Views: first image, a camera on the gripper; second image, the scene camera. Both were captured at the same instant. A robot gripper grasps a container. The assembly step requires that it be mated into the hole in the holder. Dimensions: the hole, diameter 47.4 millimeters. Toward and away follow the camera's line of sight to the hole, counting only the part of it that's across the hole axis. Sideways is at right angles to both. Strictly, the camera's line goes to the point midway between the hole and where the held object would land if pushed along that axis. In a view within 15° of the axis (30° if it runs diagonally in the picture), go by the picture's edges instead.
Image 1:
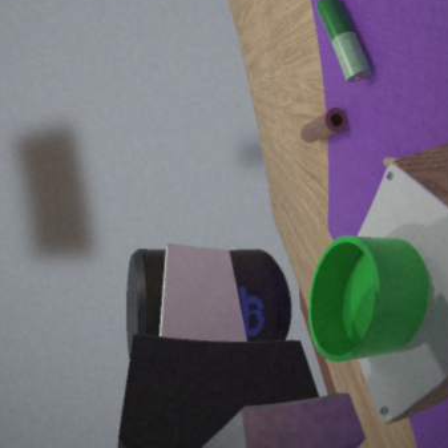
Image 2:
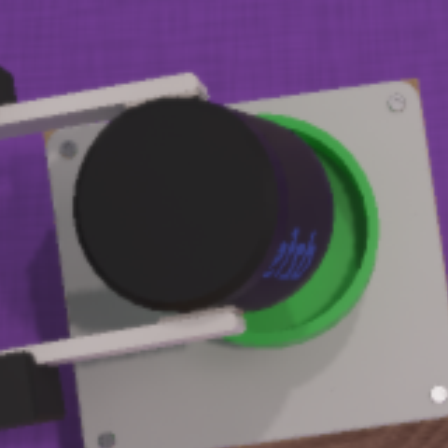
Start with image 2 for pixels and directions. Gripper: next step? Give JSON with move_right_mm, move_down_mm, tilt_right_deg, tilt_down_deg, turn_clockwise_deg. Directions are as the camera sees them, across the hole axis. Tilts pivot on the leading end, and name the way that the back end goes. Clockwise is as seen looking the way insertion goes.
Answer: {"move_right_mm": 3.2, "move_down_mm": -0.3, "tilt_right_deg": 14, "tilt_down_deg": -3, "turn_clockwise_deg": 0}
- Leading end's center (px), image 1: (261, 304)
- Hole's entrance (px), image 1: (338, 299)
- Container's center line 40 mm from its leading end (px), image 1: (148, 311)
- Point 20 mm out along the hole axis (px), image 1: (294, 299)
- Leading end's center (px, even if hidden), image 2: (241, 214)
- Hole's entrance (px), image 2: (263, 228)
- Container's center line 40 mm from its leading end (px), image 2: (180, 205)
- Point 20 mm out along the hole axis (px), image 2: (259, 219)
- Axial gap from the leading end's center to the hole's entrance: 33.5 mm
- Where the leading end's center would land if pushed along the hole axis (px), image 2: (249, 229)
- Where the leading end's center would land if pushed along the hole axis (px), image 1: (340, 305)
